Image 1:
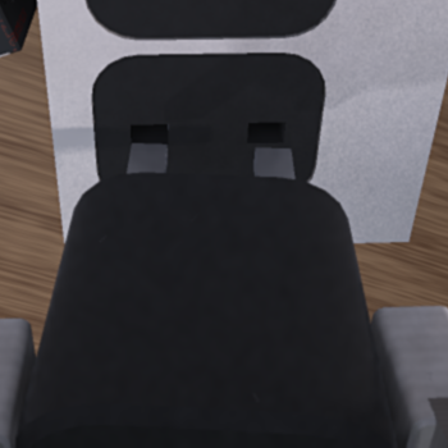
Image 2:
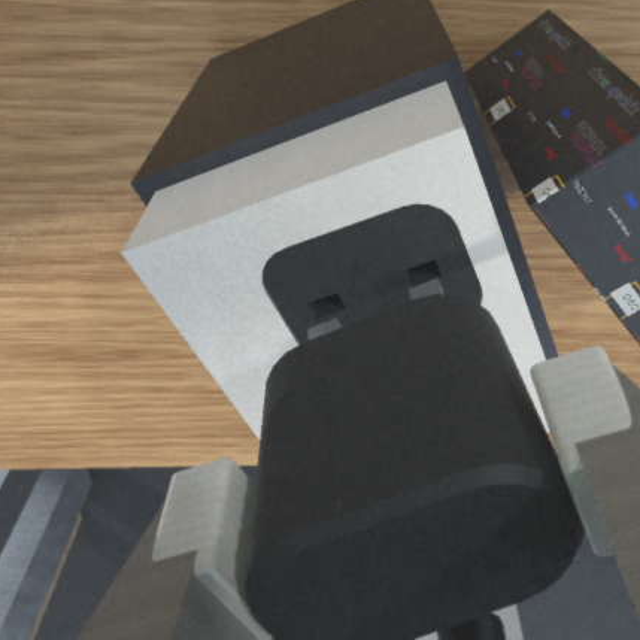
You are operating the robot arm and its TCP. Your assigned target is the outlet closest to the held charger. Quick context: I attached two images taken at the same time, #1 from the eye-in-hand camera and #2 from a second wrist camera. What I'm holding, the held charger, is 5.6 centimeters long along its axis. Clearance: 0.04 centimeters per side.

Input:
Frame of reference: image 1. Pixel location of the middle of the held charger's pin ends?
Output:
(210, 152)

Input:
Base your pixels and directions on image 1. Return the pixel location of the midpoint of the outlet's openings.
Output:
(208, 134)

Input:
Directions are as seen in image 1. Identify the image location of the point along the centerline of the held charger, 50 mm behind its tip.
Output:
(205, 427)

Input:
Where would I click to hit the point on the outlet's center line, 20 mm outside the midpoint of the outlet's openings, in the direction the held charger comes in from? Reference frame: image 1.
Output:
(217, 204)

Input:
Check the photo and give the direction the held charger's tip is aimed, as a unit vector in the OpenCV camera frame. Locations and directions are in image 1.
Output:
[0.05, -0.56, 0.83]

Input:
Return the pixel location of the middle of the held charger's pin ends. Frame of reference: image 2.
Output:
(375, 309)

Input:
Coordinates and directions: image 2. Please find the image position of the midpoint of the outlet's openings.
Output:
(374, 290)

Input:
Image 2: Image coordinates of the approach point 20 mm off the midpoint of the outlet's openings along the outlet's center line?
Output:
(377, 358)

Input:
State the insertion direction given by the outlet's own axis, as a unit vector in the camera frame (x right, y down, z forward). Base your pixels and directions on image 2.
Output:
[-0.04, -0.49, 0.87]

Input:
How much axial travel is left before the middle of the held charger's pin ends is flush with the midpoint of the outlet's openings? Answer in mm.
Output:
6.2 mm

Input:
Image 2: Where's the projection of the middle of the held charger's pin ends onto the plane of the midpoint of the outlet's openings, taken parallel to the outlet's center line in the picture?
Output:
(374, 290)

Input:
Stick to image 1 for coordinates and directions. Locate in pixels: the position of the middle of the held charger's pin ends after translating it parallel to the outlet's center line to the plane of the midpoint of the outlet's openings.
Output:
(208, 133)

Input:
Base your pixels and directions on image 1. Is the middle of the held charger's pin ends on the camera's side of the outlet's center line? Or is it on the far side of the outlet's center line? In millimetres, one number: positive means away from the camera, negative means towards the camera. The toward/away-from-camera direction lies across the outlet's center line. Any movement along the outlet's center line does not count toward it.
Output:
-0.2

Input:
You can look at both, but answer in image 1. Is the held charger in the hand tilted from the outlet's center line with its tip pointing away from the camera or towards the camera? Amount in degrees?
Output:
Towards, 3 degrees

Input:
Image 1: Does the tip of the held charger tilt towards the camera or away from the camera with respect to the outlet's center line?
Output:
Towards
